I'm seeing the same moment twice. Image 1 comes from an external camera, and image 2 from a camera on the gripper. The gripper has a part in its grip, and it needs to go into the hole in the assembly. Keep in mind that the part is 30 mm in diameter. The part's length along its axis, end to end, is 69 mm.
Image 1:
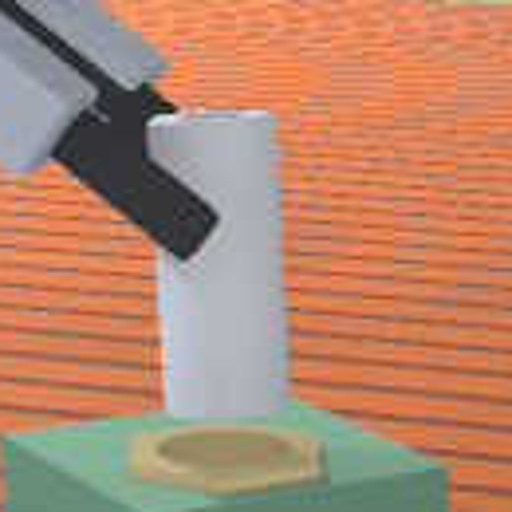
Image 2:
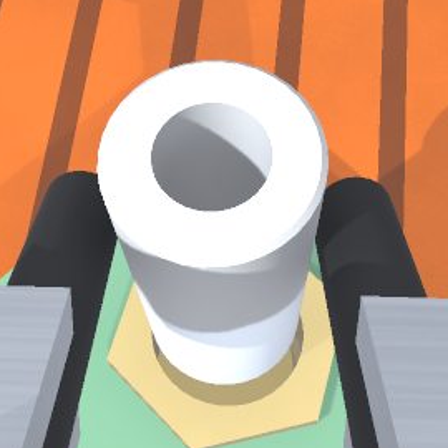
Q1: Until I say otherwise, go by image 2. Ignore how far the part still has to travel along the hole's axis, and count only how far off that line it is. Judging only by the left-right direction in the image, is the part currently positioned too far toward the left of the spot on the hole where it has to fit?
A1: Yes
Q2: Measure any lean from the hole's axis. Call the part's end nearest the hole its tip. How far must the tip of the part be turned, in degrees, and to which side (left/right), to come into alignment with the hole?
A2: 2 degrees, left
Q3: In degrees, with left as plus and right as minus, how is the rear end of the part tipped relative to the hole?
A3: +2°
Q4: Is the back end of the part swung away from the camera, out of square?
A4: No
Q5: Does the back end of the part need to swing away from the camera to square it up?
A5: Yes
